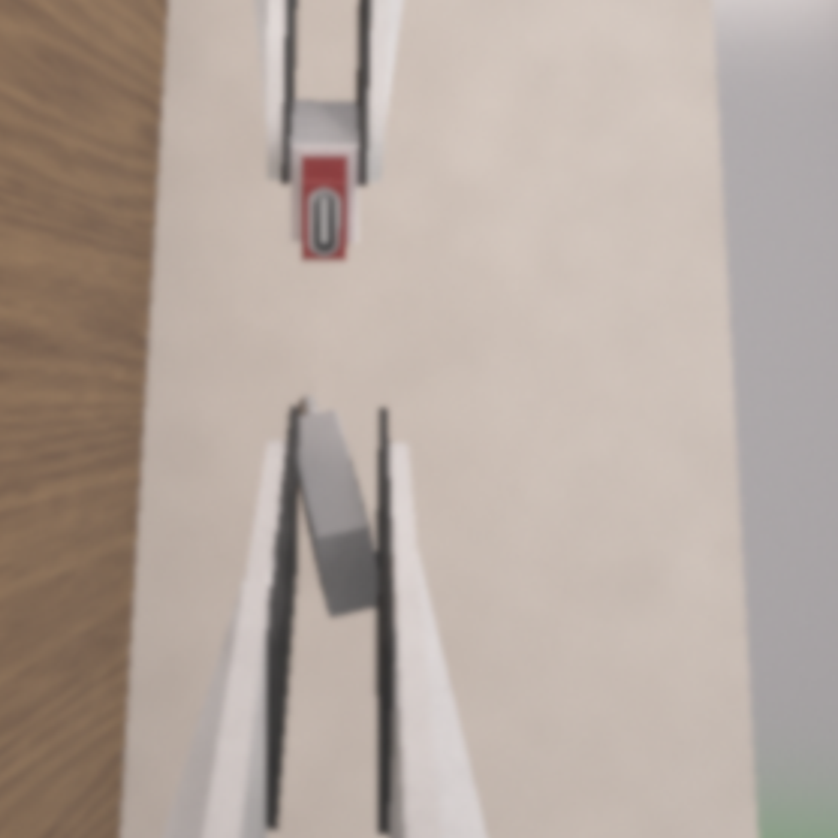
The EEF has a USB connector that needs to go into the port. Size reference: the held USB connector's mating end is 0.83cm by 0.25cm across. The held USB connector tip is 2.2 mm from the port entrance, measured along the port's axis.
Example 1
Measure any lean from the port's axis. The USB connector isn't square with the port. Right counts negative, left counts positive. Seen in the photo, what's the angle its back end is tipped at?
-8°
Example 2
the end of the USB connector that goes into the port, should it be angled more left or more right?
right
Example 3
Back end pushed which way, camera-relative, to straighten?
Away from the camera.
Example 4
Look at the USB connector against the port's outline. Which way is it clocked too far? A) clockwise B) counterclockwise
B
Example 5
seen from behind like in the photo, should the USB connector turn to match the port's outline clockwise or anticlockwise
clockwise
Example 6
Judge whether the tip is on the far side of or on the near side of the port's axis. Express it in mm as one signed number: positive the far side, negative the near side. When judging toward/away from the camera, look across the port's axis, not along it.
29.5
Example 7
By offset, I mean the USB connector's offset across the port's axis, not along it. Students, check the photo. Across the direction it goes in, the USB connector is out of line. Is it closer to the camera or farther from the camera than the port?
Farther
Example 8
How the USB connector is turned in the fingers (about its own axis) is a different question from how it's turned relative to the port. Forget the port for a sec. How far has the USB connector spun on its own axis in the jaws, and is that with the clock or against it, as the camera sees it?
9 degrees against the clock
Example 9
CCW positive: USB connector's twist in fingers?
+9°
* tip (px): (310, 421)
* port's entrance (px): (324, 222)
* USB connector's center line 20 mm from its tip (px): (332, 507)
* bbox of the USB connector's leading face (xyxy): [298, 394, 322, 447]
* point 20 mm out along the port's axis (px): (324, 304)
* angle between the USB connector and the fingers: 11°
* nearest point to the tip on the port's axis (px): (324, 230)
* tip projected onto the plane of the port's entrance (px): (310, 411)
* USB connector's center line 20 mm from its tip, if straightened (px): (308, 523)
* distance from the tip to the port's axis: 29.6 mm
